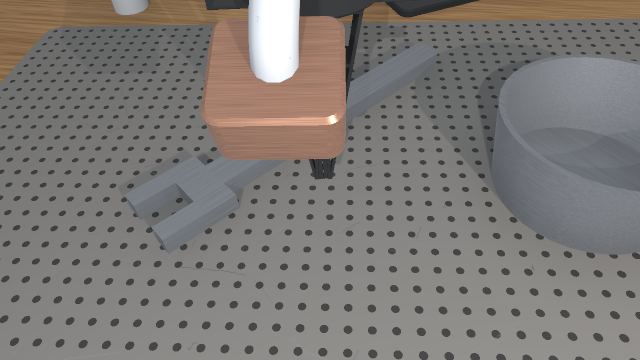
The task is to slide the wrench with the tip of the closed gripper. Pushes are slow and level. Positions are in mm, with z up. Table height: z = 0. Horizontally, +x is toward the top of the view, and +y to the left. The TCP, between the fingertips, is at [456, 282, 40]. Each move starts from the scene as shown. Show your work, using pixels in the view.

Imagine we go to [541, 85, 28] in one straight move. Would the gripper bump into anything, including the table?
Path of the gripper's tip: [323, 176] to [602, 92]
Height above the table: 40 mm to 28 mm
After 107 mm, a finger hits the pan at [499, 103].
Answer: Yes.

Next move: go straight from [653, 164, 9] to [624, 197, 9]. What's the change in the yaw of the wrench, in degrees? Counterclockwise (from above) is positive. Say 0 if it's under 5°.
Center of mass: [298, 132]
Path: [453, 38] to [421, 58]
Looking along the push, its line passes 3 mm left of the center of mass.
That leaves almost no lever to turn it.
Answer: 0

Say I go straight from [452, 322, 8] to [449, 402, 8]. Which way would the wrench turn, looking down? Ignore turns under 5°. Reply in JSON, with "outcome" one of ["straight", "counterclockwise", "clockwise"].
Center of mass: [298, 132]
Path: [261, 218] to [133, 225]
Looking along the push, its line passes 81 mm left of the center of mass.
Pushing on the left turns it clockwise.
Answer: {"outcome": "clockwise"}

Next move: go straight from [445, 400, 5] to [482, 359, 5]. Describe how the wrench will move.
Center of mass: [298, 132]
Path: [135, 234] to [210, 187]
The line of the push goes through the center of mass.
That leaves almost no lever to turn it.
Answer: It slides along with almost no turn.

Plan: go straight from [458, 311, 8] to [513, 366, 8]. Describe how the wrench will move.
Center of mass: [298, 132]
Path: [278, 210] to [206, 154]
Looking along the push, its line passes 61 mm left of the center of mass.
Pushing on the left turns it clockwise.
Answer: It slides, and turns clockwise by about 15° (seen from above).

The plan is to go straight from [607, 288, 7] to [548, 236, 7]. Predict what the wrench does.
Center of mass: [298, 132]
Path: [316, 76] to [384, 117]
Looking along the push, its line passes 58 mm left of the center of mass.
Pushing on the left turns it clockwise.
Answer: It slides, and turns clockwise by about 20° (seen from above).
